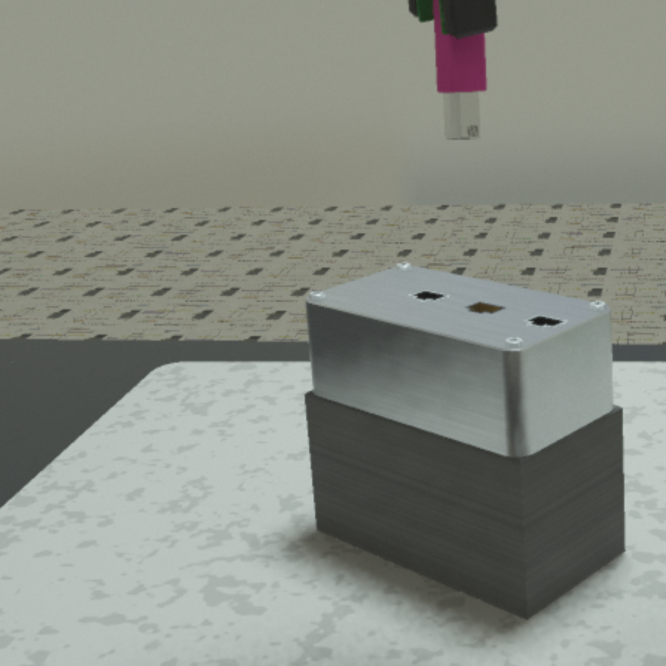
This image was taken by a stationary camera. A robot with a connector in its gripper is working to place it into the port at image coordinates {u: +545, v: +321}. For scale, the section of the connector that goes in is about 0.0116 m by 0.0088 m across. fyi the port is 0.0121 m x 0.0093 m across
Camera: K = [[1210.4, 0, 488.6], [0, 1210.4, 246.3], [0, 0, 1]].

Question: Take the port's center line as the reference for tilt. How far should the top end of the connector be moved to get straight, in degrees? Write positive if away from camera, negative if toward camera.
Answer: -7°
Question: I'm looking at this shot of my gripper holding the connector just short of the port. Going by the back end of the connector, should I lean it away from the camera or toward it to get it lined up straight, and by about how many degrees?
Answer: Toward the camera, 7°
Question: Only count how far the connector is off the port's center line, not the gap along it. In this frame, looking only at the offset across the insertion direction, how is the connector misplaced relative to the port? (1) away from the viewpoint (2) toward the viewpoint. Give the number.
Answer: 2
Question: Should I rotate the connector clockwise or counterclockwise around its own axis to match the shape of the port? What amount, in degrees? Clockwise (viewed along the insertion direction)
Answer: Counterclockwise, 23°
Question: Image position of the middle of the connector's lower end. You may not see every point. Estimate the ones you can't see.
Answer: [463, 138]
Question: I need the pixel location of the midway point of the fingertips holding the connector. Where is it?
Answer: [452, 24]
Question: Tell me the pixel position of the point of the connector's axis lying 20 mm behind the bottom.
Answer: [461, 76]
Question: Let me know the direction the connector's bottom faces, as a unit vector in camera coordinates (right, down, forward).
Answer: [0.04, 0.99, 0.14]
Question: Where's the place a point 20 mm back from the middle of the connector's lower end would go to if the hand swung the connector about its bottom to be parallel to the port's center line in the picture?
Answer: [460, 76]
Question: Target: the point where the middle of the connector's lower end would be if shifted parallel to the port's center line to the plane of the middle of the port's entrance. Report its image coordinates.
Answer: [474, 351]
